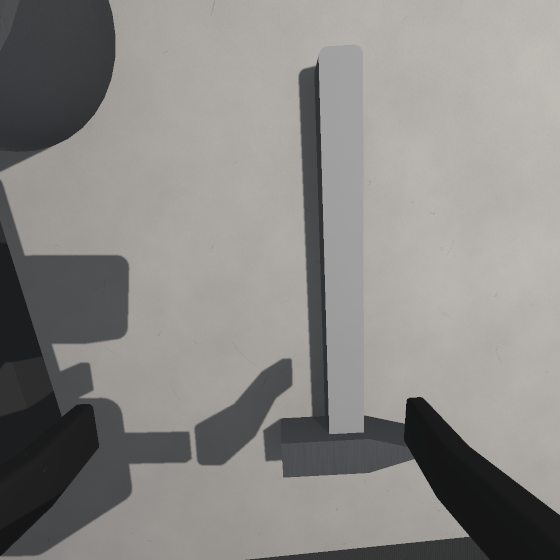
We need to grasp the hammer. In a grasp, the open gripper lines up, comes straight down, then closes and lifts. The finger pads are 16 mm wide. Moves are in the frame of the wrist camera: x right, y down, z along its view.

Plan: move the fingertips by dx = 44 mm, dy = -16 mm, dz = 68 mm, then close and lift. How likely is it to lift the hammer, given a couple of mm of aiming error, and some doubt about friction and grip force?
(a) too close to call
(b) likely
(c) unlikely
b
